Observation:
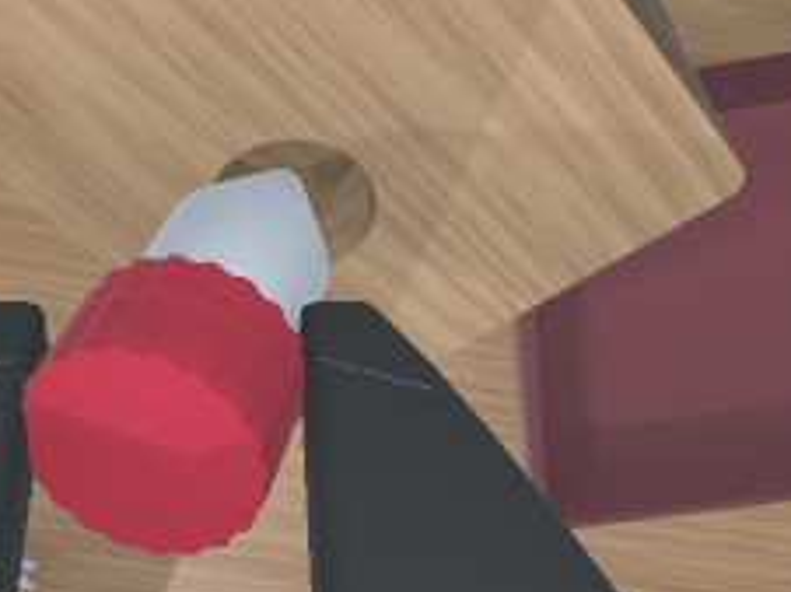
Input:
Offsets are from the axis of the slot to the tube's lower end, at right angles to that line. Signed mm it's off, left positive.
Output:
1 mm
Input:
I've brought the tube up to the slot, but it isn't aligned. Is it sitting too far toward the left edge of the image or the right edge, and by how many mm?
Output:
The left edge, 1 mm
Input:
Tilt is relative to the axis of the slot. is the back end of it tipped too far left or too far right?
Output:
left
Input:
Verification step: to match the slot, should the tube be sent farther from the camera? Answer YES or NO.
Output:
YES
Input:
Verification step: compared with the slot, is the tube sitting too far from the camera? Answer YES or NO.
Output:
NO
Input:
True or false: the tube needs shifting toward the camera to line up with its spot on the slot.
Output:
False
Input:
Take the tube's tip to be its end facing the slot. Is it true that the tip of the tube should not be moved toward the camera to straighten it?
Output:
No
